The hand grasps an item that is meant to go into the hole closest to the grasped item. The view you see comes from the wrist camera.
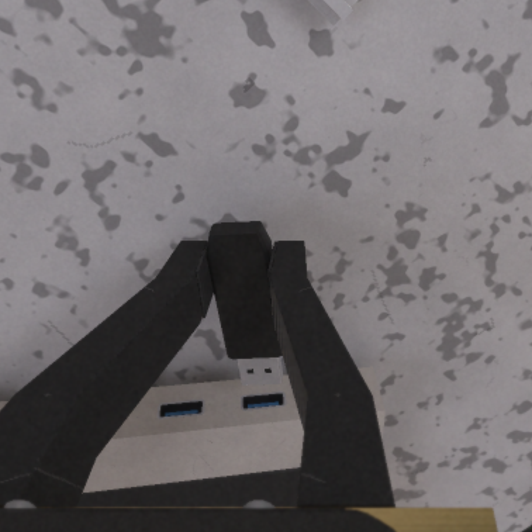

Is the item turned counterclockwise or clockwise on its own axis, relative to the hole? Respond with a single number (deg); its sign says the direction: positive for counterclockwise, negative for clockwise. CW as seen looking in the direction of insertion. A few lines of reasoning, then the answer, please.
Across its tip, its midline runs from (242, 380) to (282, 379)
Matched to the hole, that would run from (242, 383) to (282, 376)
So it's rolled about 10° clockwise
Final answer: -10

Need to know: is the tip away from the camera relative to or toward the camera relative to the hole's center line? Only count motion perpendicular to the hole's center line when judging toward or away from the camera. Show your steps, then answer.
Tip at (262, 379), hole at (263, 400)
Gap along the axis ≈ 11.0 mm
Pushed straight in, it lands at (264, 405)
Its miss has a component of 5.0 px toward the camera
Scale that way ≈ 2.37 px/mm
Offset = 5.0 / 2.37 = 2.1 mm
Final answer: toward

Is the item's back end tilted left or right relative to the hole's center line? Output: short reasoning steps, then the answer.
Tip at (262, 379)
50 mm back along its center line: (237, 239)
If it were straight, that would be at (255, 239)
The difference has a component of 18.1 px left
At about 3.87 px/mm, that's 18.1 / 3.87 = 4.7 mm
Its back end leans asin(4.7 / 50) = 5° that way, so its tip points right
Final answer: left

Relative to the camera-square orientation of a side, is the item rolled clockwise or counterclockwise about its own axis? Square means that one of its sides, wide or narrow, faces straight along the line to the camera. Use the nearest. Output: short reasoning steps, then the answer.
Across its tip, its midline runs from (242, 380) to (282, 379)
Square to the camera, that would run from (242, 384) to (282, 375)
So it's rolled about 14° clockwise
Final answer: clockwise
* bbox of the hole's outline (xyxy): [242, 393, 284, 409]
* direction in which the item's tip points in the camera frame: [0.06, 0.86, 0.52]
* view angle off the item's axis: 47°
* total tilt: 5°
